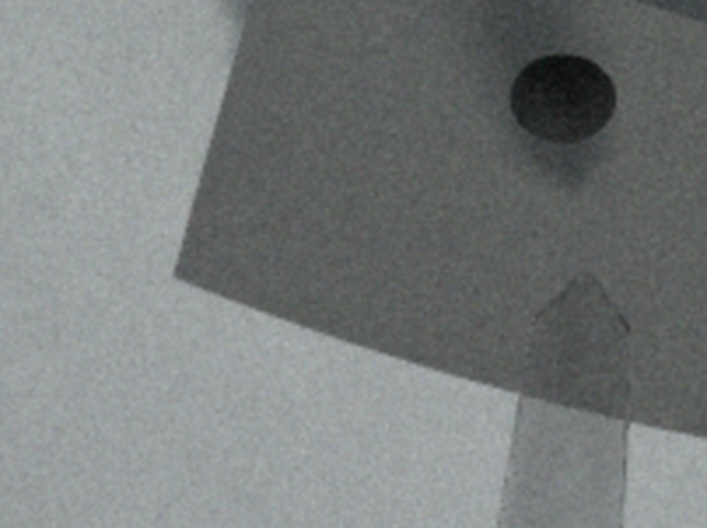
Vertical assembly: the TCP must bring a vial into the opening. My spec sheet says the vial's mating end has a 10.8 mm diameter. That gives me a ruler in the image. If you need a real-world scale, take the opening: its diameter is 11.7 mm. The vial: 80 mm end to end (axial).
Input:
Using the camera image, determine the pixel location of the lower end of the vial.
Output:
(585, 281)

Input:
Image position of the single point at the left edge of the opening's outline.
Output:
(509, 98)

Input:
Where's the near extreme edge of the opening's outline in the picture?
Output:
(563, 54)

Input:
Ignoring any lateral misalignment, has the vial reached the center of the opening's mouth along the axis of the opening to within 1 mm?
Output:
no

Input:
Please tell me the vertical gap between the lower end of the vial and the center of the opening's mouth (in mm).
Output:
10 mm

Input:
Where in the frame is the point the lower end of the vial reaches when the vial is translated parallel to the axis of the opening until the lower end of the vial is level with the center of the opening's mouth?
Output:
(585, 227)

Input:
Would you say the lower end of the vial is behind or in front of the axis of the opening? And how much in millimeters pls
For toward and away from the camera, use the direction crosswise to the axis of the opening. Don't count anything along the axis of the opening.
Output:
behind, 18 mm

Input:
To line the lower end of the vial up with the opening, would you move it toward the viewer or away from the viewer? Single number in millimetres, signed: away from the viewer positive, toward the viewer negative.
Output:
-18

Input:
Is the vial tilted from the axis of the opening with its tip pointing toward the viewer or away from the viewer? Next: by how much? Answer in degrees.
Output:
away, 1°
